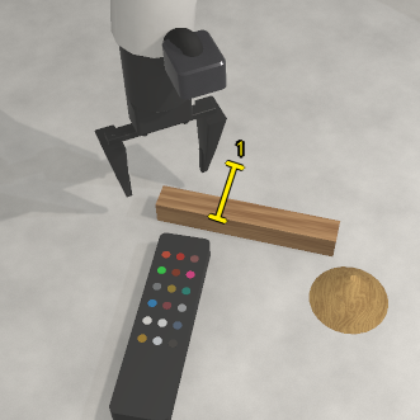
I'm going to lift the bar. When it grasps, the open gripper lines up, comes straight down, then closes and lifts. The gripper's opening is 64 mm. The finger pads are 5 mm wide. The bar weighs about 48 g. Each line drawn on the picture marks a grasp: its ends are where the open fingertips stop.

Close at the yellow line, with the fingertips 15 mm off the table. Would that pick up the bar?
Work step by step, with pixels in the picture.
Open fingertips: (217, 218) and (234, 165)
Way in: a finger hits the bar at (219, 214).
Answer: No
